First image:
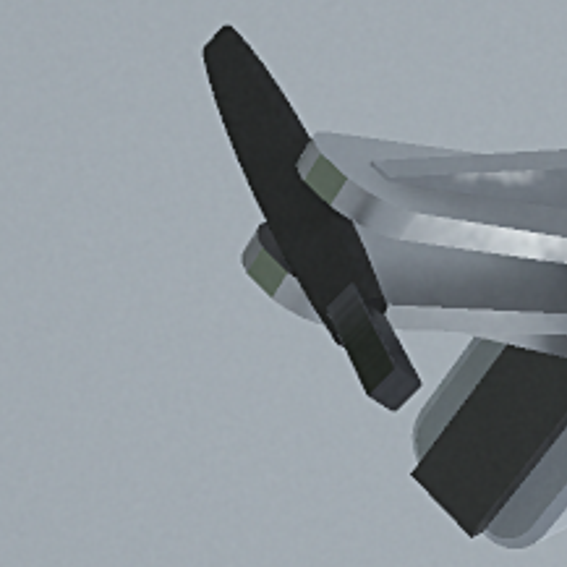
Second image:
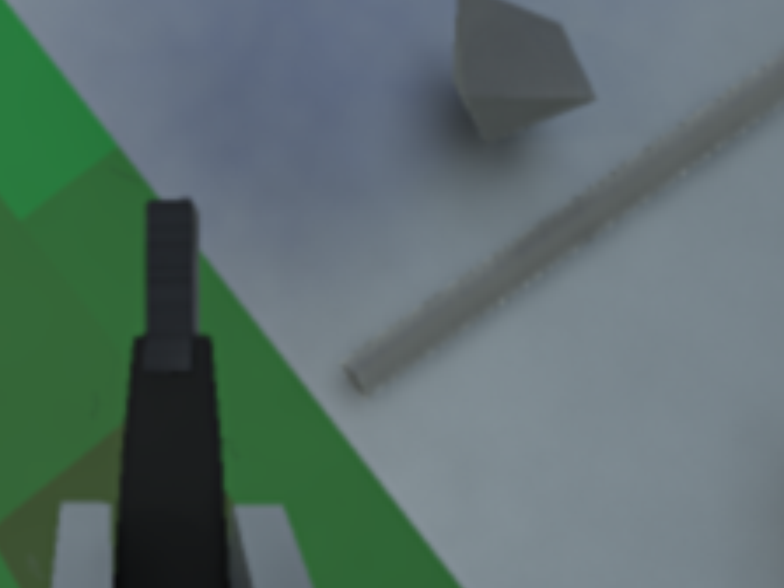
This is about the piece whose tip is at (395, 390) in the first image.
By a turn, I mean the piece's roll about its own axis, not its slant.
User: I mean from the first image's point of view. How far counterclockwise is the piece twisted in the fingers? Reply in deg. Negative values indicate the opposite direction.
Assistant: -13

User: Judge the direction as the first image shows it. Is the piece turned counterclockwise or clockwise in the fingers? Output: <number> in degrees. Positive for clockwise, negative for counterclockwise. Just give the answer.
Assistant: 13
